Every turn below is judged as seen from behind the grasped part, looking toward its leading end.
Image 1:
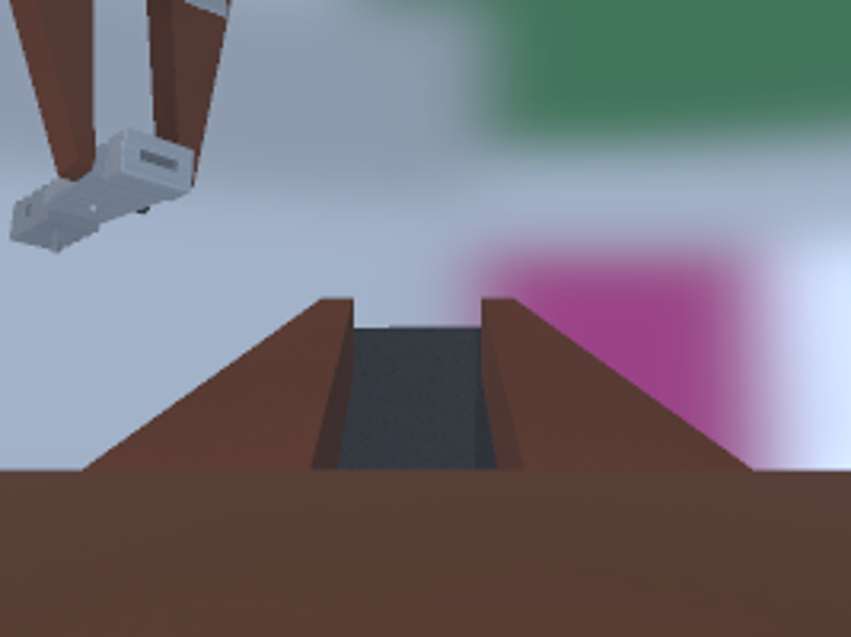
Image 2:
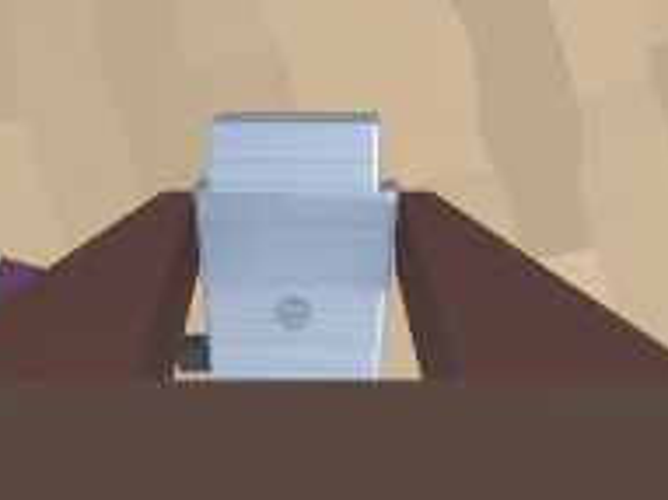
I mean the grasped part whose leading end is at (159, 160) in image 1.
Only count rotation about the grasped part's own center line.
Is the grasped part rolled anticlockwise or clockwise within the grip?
Anticlockwise
